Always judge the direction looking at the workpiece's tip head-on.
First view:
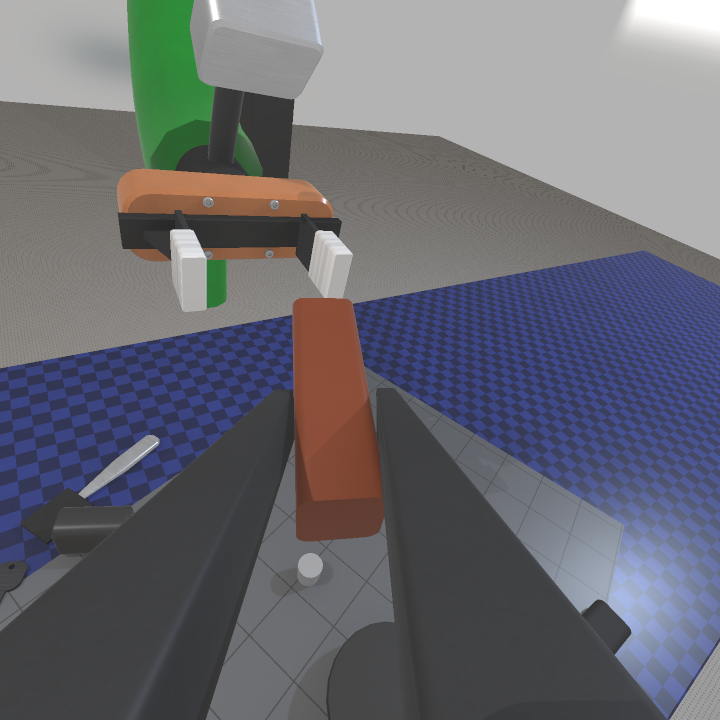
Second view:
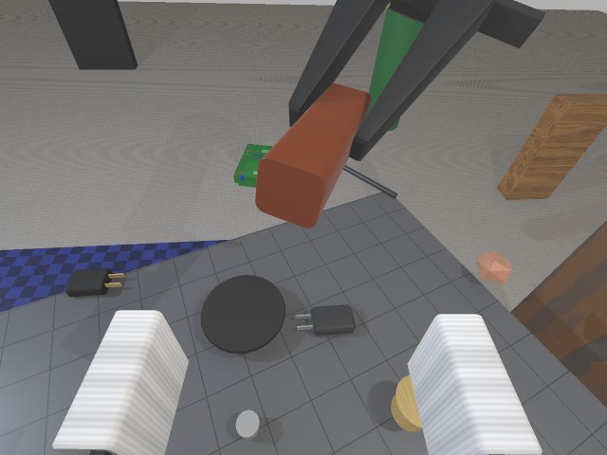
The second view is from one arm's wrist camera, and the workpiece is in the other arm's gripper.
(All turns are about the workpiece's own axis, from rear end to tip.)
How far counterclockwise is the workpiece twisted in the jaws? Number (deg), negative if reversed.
7
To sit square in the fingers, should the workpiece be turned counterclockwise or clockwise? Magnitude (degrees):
7° clockwise
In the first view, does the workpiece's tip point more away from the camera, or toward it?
away
